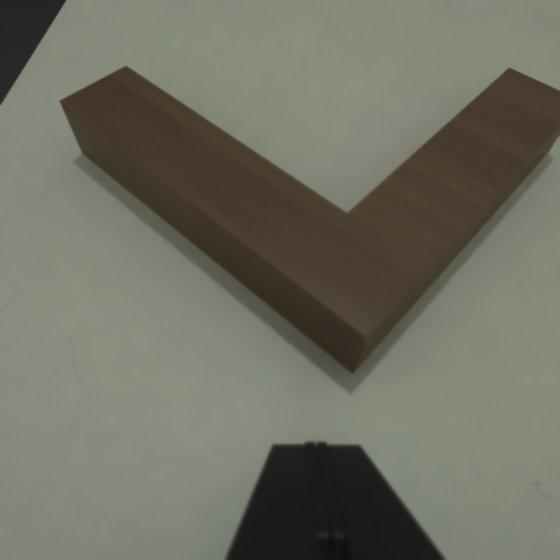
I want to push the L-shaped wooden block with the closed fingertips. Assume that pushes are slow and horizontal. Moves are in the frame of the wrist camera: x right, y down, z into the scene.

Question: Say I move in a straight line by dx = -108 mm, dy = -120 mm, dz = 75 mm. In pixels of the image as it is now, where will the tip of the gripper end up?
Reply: [20, 74]

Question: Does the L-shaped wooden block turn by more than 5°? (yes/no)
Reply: no
